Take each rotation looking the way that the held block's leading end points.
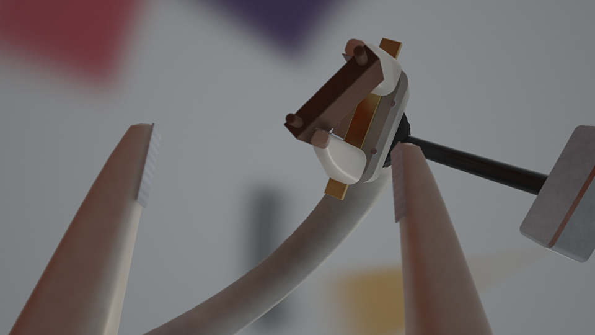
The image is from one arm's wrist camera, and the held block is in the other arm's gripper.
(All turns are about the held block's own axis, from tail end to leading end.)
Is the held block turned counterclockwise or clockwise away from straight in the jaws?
counterclockwise
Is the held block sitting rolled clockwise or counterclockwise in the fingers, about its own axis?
counterclockwise
